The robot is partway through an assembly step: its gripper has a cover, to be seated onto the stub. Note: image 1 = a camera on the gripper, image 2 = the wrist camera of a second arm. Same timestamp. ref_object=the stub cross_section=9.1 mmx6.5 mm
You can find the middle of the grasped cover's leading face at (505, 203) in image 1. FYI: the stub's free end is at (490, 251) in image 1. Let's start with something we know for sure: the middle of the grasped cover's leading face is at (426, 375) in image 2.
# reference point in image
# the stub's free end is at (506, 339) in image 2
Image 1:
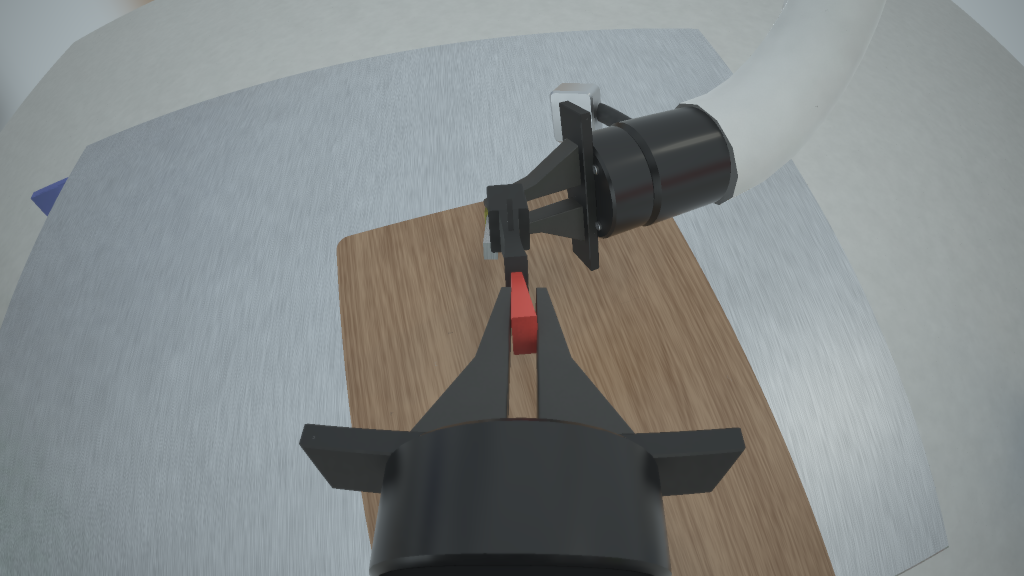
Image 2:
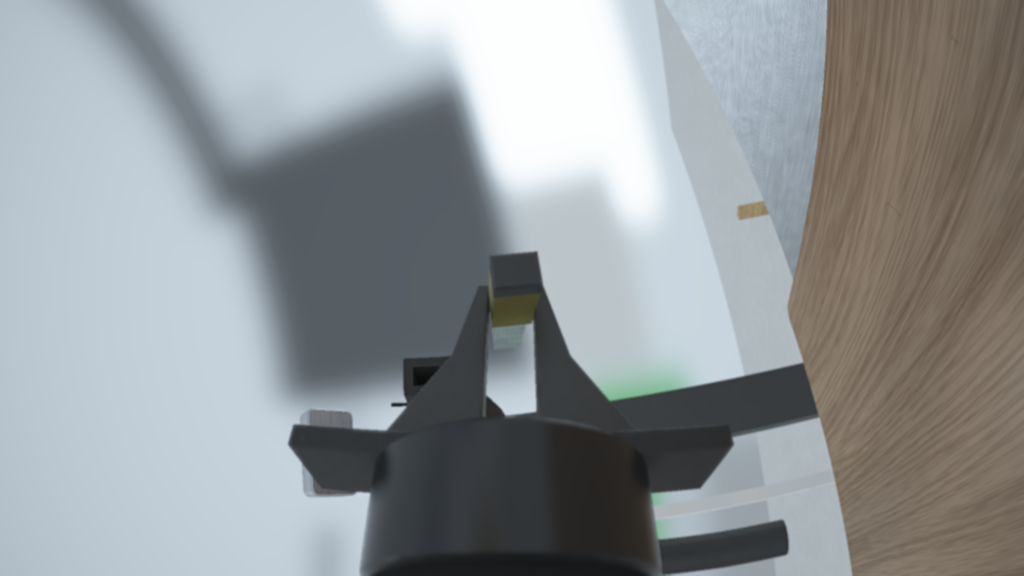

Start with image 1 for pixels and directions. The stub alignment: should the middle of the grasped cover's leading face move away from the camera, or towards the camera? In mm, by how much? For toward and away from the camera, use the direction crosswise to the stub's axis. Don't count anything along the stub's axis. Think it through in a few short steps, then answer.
Image 1: leading end at (505, 203), stub at (490, 251)
Image 2: leading end at (426, 375), stub at (506, 339)
Let g be the gap along the axis, d the offset away from image 1's camera, and s the offset to the right in image 1
s ≈ 4.4 mm
In image 1 it looks -19.9 mm out along the axis: 0.54 g + 0.84 d - 0.02 s = -19.9
In image 2 it looks -26.4 mm across the axis (right is positive): 0.93 d + 0.37 s = -26.4
Solving: g = 10.2 mm, d = -30.1 mm
So: away, 30.1 mm
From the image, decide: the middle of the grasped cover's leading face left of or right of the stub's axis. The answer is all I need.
right
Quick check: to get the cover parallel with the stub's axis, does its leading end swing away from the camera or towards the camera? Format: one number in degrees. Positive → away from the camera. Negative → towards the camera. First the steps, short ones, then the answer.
If it were straight, the cover would be seen about 27° from end-on
It's seen about 24° from end-on
Its back end leans 27 - 24 = 3° towards the camera, so its leading end points away from the camera
So: -3
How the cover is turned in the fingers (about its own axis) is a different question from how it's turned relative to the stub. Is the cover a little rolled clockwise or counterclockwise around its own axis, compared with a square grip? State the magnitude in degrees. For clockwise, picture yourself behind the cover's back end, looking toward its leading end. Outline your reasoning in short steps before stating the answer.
Across its leading end, its midline runs from (487, 205) to (523, 202)
Square in the fingers, that would run from (487, 204) to (523, 203)
So it's rolled about 2° counterclockwise
So: counterclockwise, 2°
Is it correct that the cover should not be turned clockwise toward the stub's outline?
No
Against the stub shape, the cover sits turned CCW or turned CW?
CCW
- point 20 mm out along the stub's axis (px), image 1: (487, 276)
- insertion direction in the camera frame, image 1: [0.02, -0.60, 0.80]
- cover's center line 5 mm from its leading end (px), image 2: (427, 380)
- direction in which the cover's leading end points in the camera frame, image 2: [0.09, -0.49, -0.87]
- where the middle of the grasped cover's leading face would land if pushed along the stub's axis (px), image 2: (423, 369)
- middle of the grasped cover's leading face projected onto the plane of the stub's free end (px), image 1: (506, 192)
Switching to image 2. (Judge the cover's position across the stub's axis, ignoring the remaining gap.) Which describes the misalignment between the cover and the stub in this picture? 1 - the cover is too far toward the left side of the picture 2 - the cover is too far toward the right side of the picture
1
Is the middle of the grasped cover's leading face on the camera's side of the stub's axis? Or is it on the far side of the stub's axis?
camera's side
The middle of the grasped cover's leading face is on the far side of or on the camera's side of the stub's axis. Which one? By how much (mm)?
camera's side, 6.7 mm
